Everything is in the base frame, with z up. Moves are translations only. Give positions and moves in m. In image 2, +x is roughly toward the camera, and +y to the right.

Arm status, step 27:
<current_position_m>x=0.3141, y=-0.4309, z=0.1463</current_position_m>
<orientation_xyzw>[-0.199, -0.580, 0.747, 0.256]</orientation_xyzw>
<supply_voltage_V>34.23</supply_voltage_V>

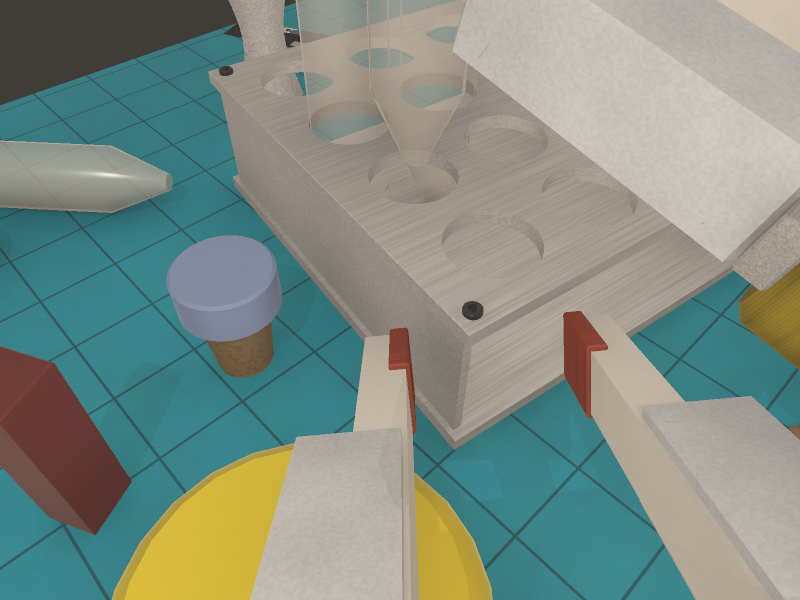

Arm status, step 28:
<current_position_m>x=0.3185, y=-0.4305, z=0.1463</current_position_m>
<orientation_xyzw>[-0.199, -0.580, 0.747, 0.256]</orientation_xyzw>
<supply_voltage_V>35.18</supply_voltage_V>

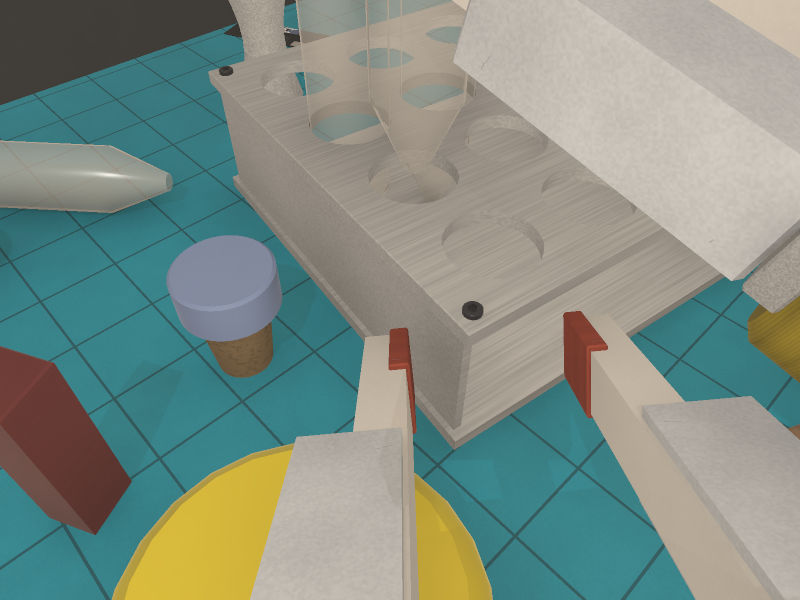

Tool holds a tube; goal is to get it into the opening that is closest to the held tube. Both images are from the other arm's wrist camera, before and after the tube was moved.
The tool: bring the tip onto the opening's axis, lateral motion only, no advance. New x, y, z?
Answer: x=0.3223, y=-0.4307, z=0.1463

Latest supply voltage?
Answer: 35.18 V

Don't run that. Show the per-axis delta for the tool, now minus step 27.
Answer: x=0.0044, y=0.0004, z=0.0000

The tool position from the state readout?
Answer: x=0.3185, y=-0.4305, z=0.1463

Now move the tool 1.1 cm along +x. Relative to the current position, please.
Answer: x=0.0110, y=0.0000, z=0.0000
